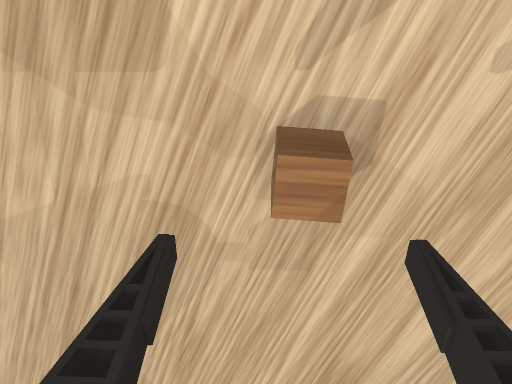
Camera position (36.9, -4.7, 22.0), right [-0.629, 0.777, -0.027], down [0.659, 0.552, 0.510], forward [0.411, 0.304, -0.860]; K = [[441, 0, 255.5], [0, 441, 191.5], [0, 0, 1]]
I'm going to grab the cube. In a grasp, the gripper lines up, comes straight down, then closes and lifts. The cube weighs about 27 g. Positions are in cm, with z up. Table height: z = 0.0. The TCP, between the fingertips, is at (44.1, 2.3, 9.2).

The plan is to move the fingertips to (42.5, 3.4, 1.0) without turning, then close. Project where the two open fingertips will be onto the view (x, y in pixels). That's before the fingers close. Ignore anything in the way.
(237, 140) and (400, 143)

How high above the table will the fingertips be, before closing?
1.0 cm

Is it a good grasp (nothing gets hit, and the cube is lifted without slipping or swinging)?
Yes.
